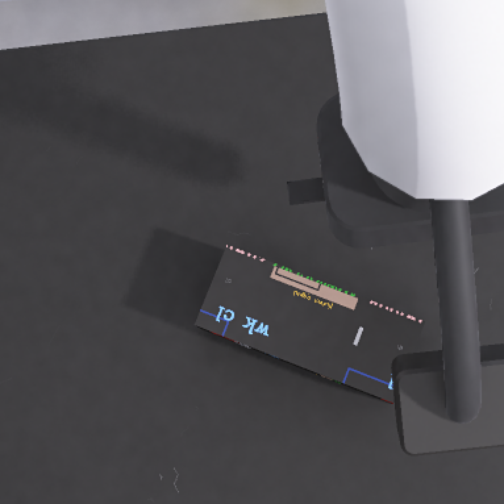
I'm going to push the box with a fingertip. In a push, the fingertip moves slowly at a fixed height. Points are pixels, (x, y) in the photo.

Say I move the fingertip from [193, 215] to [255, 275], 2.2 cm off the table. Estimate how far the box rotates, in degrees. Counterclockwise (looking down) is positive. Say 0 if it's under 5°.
0
